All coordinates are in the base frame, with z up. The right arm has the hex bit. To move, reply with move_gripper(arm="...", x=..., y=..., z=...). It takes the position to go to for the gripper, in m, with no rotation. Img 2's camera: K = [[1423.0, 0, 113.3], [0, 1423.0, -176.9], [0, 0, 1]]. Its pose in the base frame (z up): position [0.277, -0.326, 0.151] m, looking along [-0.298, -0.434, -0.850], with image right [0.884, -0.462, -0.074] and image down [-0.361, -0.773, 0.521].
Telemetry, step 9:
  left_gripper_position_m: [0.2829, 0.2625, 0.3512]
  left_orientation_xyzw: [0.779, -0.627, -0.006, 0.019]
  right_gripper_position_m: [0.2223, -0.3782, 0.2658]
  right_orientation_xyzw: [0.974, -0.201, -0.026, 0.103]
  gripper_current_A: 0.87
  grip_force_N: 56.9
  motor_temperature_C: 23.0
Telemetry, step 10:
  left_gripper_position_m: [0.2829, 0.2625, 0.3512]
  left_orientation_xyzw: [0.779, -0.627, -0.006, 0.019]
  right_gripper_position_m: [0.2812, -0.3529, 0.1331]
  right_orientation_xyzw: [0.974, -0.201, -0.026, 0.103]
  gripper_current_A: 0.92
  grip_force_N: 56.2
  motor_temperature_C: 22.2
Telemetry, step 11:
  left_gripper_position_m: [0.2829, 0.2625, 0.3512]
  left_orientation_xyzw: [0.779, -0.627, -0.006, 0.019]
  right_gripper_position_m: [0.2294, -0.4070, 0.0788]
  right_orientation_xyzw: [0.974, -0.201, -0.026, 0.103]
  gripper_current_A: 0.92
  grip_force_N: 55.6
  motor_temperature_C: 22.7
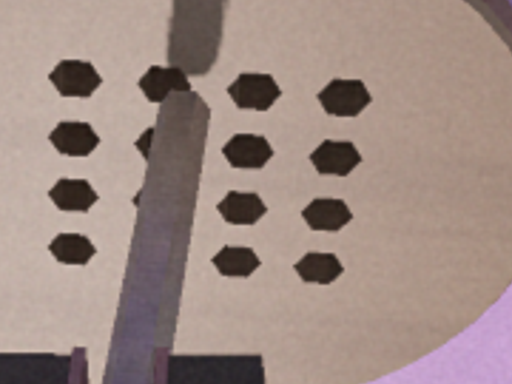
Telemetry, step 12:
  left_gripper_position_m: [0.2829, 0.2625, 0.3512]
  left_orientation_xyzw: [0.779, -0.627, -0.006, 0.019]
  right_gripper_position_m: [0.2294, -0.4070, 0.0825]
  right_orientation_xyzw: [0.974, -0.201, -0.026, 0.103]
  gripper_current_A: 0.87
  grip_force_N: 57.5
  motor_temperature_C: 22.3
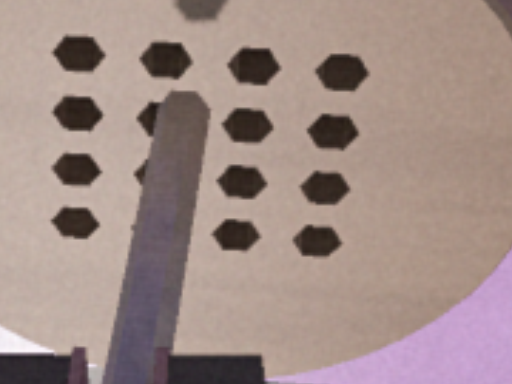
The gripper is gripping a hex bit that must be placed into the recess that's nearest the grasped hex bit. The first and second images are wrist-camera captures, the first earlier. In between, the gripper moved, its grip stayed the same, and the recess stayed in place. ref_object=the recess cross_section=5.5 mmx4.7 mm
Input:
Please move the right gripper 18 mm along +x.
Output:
move_gripper(arm="right", x=0.2474, y=-0.4070, z=0.0825)

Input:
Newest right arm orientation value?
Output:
[0.974, -0.201, -0.026, 0.103]
